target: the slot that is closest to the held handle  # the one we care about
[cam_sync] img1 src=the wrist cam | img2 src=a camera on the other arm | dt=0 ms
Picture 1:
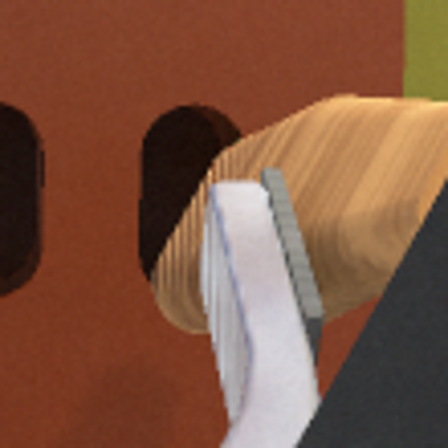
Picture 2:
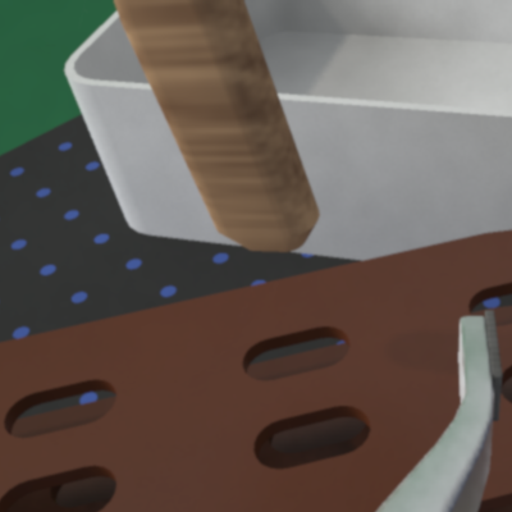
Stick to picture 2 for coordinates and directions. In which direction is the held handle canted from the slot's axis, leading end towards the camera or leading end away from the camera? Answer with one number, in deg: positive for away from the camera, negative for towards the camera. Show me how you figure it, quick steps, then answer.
If it were straight, the held handle would be seen about 52° from end-on
It's seen about 55° from end-on
Its tail end leans 55 - 52 = 3° away from the camera, so its leading end points towards the camera
Answer: -3
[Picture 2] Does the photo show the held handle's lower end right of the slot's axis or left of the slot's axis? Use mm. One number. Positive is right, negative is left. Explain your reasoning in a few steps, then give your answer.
Leading end at [275, 240], slot at [296, 352]
Gap along the axis ≈ 23.7 mm
Pushed straight in, it lands at [306, 351]
Its miss has a component of 10.0 px right
Scale that way ≈ 6.12 px/mm
Offset = 10.0 / 6.12 = 1.6 mm
Answer: +1.6
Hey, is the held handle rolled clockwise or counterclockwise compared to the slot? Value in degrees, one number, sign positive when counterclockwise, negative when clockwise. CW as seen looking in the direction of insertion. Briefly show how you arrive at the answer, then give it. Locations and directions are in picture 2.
Across its leading end, its midline runs from [247, 239] to [305, 241]
Matched to the slot, that would run from [244, 250] to [307, 231]
So it's rolled about 30° clockwise
Answer: -30
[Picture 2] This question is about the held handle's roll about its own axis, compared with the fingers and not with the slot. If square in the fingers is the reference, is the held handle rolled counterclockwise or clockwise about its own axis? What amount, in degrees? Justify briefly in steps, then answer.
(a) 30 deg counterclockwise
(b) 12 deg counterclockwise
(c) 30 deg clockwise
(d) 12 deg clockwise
Across its leading end, its midline runs from [247, 239] to [305, 241]
Square in the fingers, that would run from [244, 250] to [307, 231]
So it's rolled about 30° clockwise
Answer: c
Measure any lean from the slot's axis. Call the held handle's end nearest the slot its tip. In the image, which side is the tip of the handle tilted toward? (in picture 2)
Right
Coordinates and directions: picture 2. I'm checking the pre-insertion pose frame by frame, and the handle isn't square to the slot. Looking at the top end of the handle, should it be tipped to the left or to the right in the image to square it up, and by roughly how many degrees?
To the right, about 6°
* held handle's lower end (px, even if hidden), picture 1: [222, 238]
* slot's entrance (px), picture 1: [193, 204]
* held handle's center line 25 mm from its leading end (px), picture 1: [282, 224]
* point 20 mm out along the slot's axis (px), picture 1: [218, 215]
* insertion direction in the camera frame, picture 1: [0.02, -0.06, 1.00]
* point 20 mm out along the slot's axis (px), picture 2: [270, 261]
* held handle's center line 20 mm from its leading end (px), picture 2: [228, 124]
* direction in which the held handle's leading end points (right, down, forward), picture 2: [0.20, 0.69, 0.69]
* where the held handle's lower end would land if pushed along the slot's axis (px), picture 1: [191, 222]
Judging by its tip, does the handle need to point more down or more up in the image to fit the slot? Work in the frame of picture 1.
up
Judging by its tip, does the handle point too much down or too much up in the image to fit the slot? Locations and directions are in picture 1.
down
